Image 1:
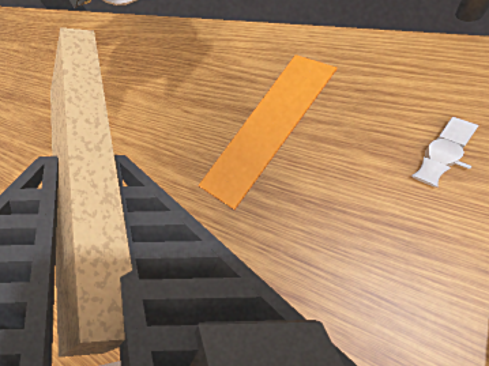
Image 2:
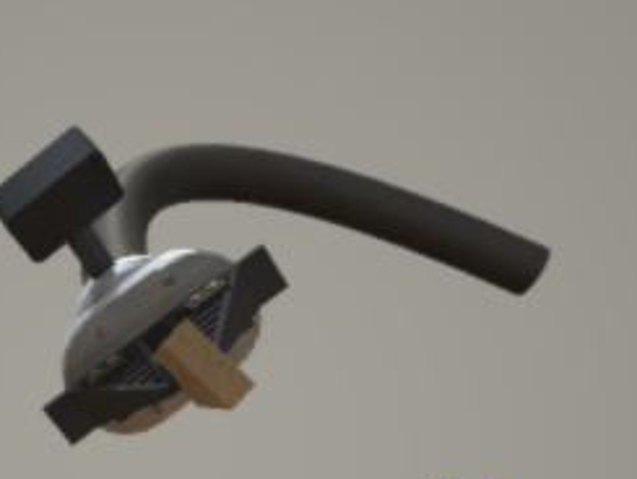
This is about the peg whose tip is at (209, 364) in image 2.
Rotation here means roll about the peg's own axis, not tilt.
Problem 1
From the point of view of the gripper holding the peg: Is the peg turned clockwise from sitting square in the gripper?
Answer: Yes

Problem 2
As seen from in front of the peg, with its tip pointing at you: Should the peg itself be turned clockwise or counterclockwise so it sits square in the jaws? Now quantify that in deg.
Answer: Clockwise, 11°

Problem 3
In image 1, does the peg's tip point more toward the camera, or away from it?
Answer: Away

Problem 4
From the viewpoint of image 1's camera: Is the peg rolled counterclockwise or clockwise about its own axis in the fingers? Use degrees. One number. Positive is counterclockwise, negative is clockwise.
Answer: -11

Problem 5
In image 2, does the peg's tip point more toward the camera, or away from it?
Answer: Toward
